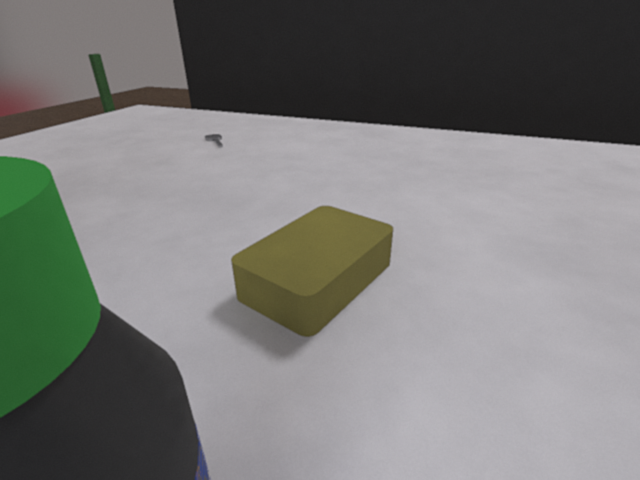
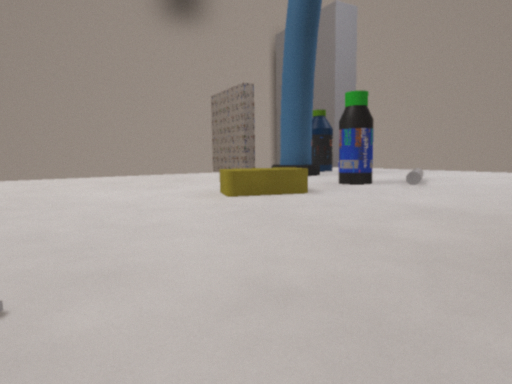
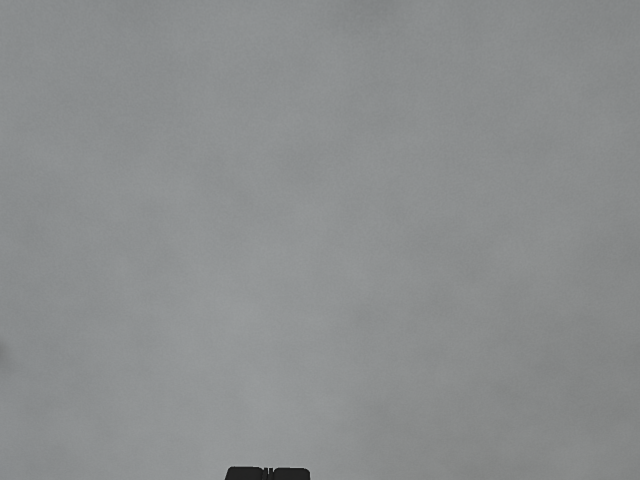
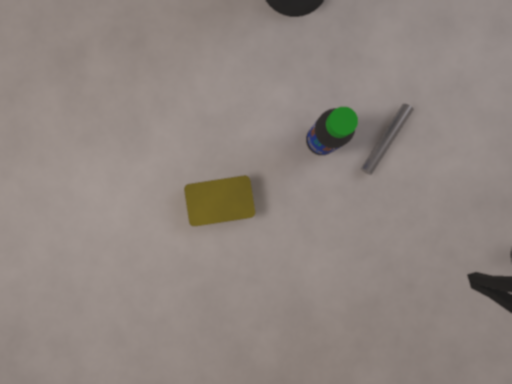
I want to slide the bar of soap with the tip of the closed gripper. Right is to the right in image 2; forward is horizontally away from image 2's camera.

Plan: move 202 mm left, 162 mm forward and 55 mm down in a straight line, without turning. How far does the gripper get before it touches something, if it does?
About 187 mm
